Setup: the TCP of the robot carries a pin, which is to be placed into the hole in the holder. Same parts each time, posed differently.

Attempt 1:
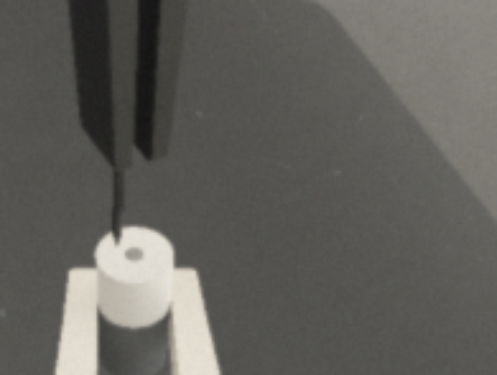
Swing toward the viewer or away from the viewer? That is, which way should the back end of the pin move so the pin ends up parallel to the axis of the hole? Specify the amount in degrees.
7 deg toward
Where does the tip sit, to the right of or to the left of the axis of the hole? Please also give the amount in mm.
3.6 mm left
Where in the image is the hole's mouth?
[134, 254]
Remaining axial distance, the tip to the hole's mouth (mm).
2.0 mm

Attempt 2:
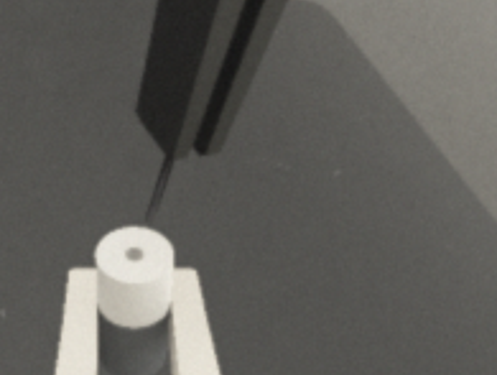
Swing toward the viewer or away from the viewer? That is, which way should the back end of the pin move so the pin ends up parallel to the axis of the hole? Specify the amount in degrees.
1 deg toward
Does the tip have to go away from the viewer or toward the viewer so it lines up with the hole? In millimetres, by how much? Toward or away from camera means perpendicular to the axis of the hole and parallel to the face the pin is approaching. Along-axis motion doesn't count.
8.5 mm toward
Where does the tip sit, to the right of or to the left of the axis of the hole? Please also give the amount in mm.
2.5 mm right
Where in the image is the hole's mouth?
[134, 254]
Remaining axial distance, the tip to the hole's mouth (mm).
0.2 mm

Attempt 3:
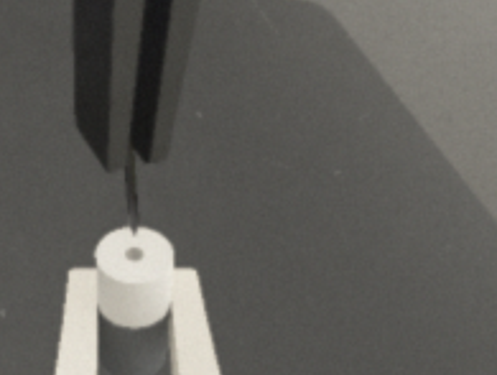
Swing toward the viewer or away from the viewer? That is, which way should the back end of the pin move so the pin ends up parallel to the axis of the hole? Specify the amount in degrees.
2 deg away
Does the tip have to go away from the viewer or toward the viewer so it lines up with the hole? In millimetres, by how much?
1.2 mm toward
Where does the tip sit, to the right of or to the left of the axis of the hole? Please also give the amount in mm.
0.1 mm left
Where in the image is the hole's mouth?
[134, 254]
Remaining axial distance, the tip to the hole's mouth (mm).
3.9 mm

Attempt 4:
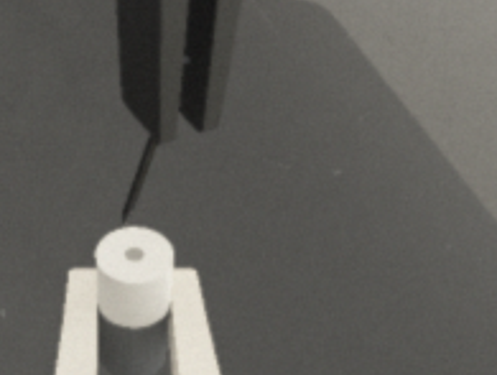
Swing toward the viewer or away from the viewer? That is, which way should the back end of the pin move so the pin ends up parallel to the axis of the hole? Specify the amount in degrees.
10 deg toward
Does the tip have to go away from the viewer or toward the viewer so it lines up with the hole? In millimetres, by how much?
0.8 mm toward
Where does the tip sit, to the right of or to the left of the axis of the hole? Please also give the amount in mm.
2.5 mm left
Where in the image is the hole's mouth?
[134, 254]
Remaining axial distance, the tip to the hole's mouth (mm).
7.4 mm

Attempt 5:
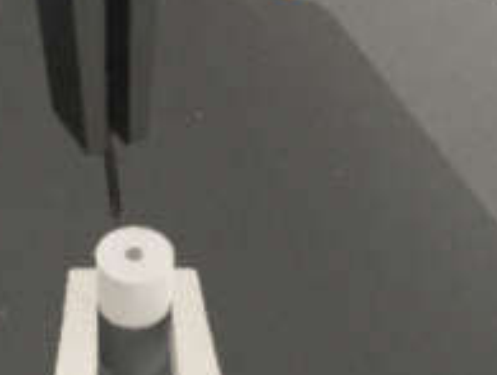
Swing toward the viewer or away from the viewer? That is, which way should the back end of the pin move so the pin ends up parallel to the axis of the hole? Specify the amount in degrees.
3 deg away
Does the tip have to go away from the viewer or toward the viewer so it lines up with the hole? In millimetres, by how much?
3.2 mm away
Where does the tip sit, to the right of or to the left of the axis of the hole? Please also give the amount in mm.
3.4 mm left
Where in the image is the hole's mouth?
[134, 254]
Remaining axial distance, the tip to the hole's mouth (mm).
11.3 mm

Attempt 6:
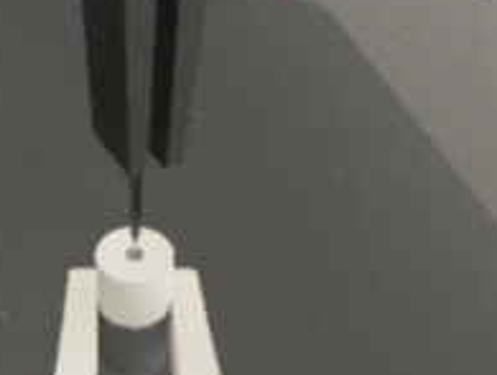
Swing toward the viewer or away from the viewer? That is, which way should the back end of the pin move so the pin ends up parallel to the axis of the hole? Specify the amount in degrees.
0 deg
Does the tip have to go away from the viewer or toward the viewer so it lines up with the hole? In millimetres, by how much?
0.0 mm
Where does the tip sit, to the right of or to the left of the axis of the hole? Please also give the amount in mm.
0.0 mm
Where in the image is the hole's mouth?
[134, 254]
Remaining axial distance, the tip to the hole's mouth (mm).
2.9 mm
